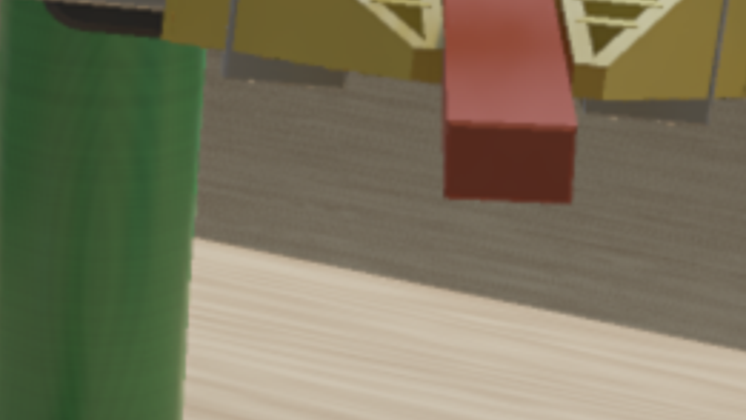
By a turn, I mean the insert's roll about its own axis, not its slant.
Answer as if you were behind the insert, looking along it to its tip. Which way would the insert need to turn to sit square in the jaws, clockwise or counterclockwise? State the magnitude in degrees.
4 deg counterclockwise
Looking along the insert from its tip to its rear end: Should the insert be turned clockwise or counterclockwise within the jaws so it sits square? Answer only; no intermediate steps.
Clockwise
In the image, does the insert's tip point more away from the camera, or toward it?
Toward
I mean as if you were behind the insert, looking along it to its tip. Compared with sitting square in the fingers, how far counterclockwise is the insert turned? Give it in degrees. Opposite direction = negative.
-4
